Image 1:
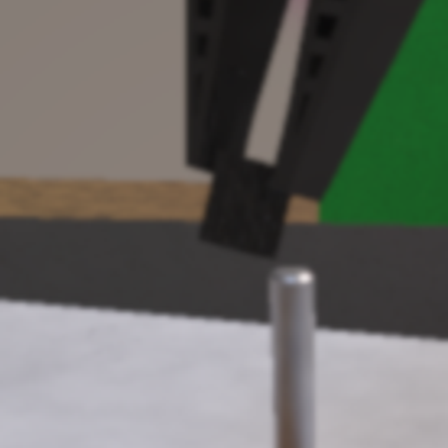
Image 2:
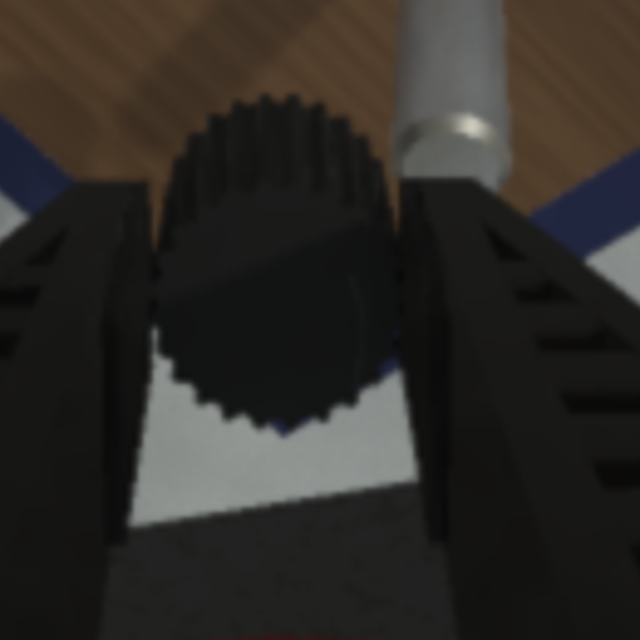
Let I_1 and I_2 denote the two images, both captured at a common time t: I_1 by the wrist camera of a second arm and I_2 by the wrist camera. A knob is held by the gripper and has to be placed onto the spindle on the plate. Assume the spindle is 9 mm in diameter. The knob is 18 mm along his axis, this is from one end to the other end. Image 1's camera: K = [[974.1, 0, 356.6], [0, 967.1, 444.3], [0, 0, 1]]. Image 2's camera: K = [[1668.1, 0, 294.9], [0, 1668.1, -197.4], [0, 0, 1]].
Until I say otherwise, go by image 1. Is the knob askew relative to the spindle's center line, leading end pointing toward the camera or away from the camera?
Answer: toward

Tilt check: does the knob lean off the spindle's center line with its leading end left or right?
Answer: left

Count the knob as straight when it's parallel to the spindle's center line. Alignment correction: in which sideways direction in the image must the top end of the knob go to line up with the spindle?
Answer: Left

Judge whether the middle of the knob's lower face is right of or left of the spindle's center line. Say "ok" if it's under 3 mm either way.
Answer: left

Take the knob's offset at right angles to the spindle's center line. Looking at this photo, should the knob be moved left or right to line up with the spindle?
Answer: It should be moved right.

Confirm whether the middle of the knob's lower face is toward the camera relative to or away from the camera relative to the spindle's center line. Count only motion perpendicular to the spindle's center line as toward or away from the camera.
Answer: away

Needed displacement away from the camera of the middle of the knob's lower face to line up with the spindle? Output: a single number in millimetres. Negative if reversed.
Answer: -6.6
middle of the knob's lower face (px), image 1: (237, 249)
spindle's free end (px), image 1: (291, 271)
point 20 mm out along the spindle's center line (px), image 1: (289, 171)
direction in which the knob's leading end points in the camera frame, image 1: [-0.26, 0.95, 0.20]
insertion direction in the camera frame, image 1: [-0.01, 0.90, 0.44]
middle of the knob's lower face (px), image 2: (277, 201)
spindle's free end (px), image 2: (450, 170)
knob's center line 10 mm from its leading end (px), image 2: (277, 255)
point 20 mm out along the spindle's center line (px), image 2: (451, 372)
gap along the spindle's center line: 3.0 mm
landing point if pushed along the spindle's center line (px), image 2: (280, 175)
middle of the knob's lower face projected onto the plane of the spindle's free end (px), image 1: (237, 263)

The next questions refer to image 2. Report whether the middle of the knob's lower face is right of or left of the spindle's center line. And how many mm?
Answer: 12.6 mm left

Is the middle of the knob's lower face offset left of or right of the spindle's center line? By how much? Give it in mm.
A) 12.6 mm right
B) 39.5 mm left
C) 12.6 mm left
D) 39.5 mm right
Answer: C
